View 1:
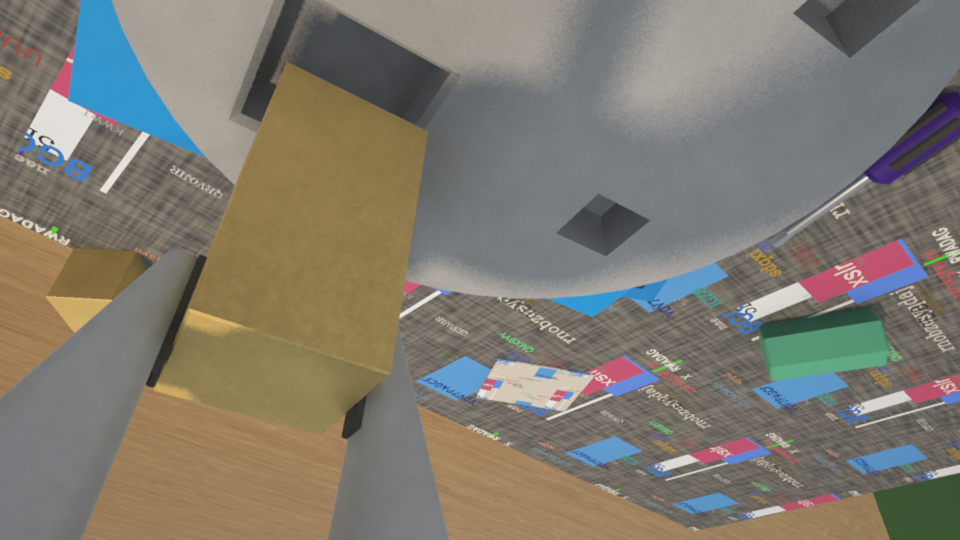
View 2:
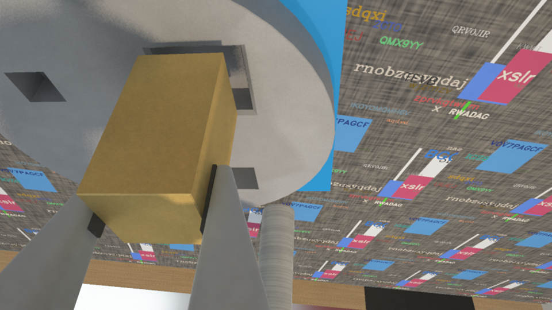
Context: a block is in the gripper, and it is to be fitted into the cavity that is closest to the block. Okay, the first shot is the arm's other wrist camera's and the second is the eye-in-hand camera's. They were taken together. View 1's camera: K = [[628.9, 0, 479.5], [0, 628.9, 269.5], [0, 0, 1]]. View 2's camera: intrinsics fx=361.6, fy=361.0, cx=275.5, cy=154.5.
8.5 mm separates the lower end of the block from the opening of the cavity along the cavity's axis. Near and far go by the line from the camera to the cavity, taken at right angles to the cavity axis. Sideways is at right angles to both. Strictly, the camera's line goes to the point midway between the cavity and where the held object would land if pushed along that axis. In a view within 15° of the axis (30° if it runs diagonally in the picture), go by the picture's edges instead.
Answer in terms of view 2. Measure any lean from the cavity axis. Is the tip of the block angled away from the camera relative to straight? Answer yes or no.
yes
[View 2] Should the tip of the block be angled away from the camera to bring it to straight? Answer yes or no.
no
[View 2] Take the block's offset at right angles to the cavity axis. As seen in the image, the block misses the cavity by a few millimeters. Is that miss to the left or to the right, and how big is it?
To the left, 5.3 mm
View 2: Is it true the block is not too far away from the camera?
Yes
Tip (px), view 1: (333, 145)
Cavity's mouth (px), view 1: (340, 98)
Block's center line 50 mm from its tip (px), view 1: (284, 317)
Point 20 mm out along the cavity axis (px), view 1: (325, 152)
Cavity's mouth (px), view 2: (205, 84)
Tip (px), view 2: (191, 86)
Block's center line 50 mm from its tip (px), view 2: (163, 184)
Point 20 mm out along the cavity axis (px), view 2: (197, 117)
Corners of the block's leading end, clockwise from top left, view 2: (138, 54), (223, 51), (237, 113), (165, 114)
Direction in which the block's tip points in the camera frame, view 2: [0.05, -0.79, 0.60]
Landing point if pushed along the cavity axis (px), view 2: (195, 72)
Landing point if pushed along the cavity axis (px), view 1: (339, 123)
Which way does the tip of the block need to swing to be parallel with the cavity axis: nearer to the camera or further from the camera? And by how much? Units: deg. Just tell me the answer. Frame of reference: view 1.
Further, 2°
